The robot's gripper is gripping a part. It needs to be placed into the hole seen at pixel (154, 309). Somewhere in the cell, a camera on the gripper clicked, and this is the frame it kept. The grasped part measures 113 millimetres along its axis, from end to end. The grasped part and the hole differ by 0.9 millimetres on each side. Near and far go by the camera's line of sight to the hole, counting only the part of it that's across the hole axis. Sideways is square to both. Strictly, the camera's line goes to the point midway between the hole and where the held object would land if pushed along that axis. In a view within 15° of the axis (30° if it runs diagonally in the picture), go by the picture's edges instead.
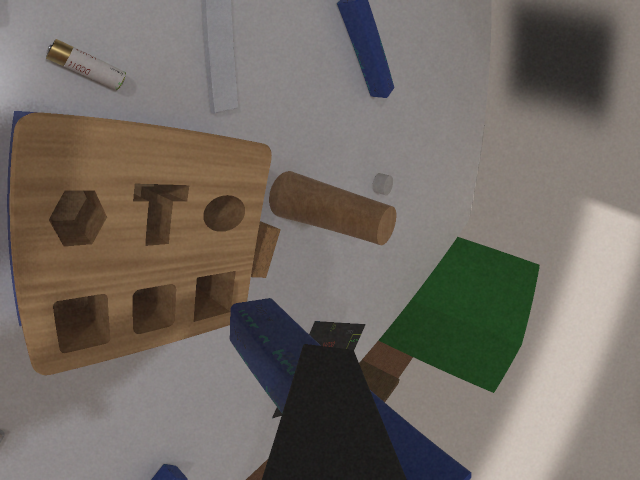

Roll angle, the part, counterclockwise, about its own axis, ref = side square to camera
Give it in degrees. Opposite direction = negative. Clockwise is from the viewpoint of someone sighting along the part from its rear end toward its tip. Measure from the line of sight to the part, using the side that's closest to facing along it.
-36

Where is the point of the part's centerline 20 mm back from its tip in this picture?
(270, 343)

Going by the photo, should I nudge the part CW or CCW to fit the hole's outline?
Nudge it 5° CW.

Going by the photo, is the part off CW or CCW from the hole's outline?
It's off 5° CCW.

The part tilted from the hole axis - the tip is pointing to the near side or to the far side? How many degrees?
13° to the far side

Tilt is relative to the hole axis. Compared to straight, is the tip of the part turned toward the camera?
No

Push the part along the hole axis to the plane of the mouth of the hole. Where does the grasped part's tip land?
(211, 292)

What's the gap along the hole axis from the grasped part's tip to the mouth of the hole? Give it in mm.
31.3 mm

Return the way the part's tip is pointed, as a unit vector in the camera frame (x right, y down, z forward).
[-0.57, -0.32, 0.76]

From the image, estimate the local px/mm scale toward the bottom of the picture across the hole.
2.1

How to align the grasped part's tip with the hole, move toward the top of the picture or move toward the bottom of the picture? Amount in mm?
25.1 mm down

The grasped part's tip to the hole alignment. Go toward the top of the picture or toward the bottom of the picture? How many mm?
25.1 mm down

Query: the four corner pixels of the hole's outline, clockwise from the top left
(132, 290), (176, 283), (174, 325), (133, 335)

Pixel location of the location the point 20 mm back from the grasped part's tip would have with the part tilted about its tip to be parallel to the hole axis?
(281, 339)

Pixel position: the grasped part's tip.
(250, 319)

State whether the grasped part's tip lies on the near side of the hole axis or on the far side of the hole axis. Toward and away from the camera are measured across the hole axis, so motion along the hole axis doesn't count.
far side

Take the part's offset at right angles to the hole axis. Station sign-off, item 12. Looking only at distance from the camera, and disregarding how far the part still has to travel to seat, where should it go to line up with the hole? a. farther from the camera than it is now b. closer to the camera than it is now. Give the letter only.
b

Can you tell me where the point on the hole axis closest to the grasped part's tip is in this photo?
(189, 343)

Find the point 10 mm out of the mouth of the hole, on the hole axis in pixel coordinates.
(164, 319)
